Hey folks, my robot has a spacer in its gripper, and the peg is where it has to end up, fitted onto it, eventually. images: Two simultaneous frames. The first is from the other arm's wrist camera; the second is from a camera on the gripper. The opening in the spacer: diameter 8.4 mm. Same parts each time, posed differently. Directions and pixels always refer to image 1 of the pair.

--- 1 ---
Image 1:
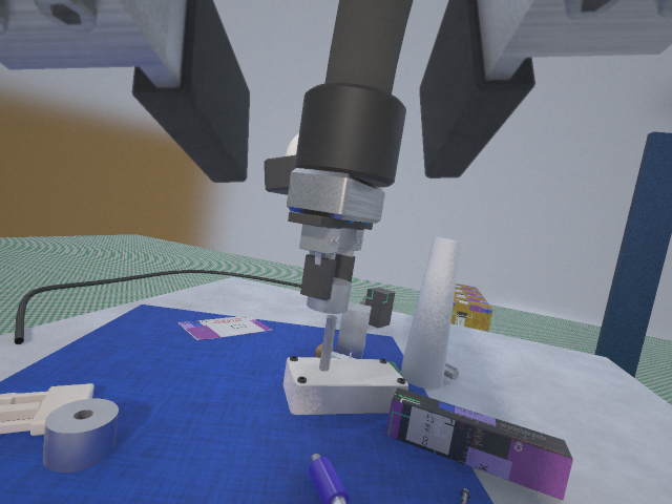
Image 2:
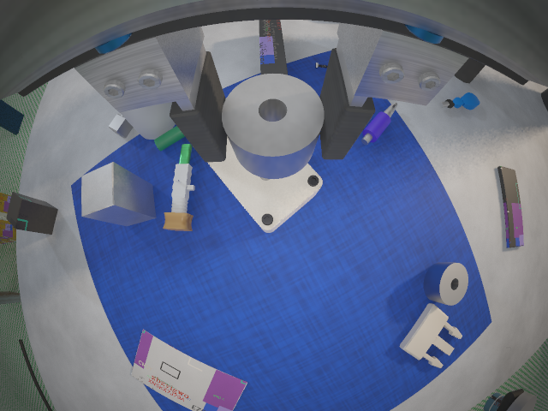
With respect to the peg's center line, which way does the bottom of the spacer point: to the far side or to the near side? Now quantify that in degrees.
0°
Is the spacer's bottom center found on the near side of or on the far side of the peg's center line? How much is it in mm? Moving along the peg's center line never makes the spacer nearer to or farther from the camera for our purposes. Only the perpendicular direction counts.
4 mm to the near side
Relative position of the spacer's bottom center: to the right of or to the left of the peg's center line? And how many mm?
5 mm left
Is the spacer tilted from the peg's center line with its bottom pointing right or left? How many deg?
0°
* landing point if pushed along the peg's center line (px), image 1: (325, 316)

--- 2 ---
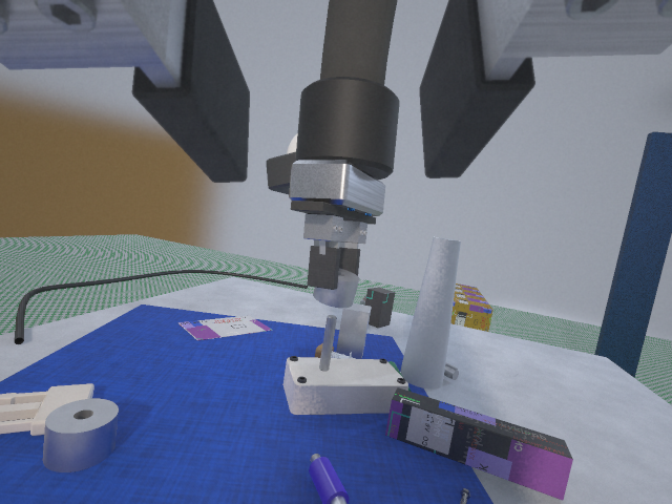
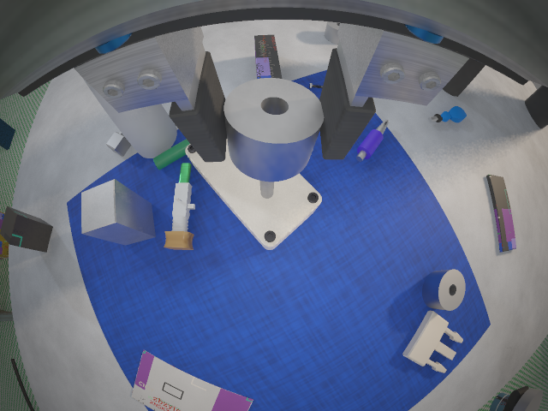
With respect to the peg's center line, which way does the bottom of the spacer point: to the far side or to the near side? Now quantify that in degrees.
7° to the far side
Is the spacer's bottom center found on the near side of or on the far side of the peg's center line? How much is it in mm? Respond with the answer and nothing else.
1 mm to the near side
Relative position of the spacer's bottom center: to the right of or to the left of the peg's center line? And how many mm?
2 mm left
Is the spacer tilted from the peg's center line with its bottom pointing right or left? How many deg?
6° left
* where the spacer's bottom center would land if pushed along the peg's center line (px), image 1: (330, 316)

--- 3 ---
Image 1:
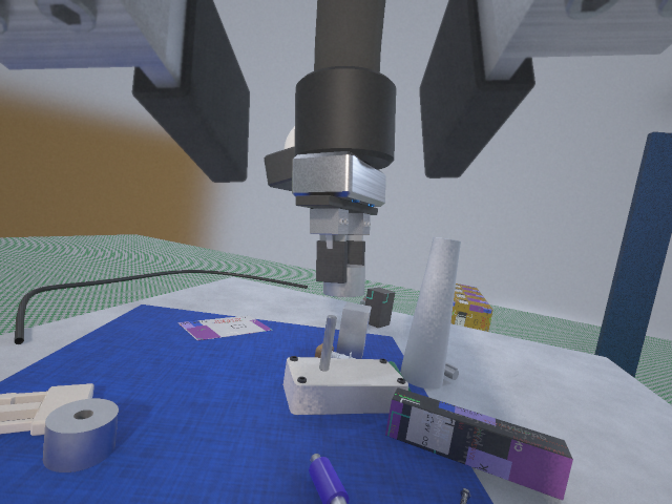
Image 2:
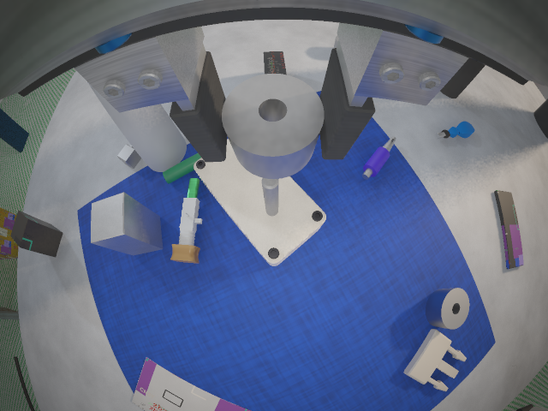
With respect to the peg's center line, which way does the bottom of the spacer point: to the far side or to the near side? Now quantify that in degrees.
3° to the near side
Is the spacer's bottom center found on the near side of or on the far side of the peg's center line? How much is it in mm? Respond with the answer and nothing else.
4 mm to the near side
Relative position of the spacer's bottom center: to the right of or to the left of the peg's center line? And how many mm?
6 mm right
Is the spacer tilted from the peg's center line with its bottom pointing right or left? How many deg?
8° right
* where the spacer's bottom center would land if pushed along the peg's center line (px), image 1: (339, 319)

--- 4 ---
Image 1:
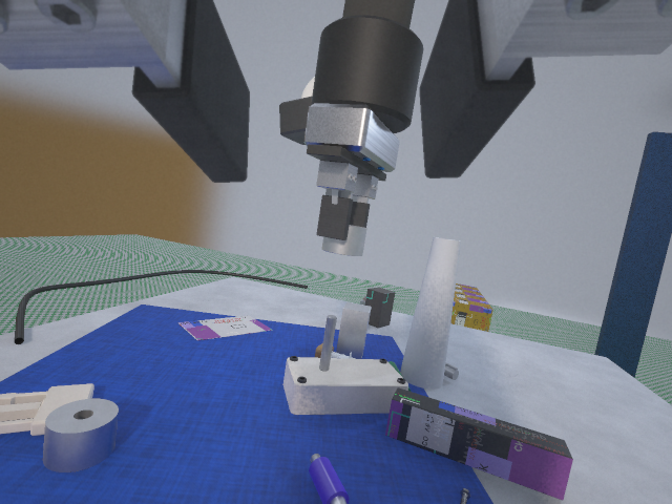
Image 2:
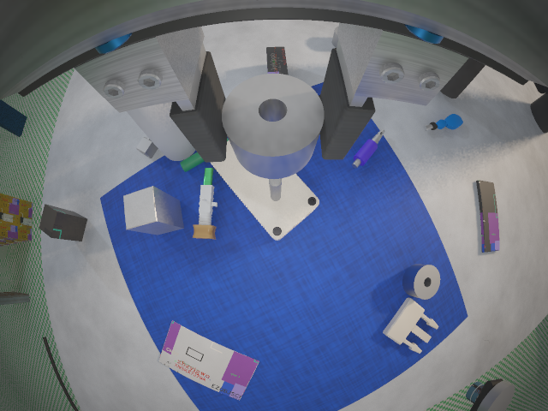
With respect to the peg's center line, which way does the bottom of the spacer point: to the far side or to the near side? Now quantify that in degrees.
0°
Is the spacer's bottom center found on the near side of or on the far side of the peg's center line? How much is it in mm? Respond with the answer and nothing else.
0 mm
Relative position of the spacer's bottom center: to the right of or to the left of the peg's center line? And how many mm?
0 mm
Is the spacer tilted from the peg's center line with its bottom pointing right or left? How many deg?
0°
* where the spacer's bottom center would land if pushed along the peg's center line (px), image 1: (332, 316)
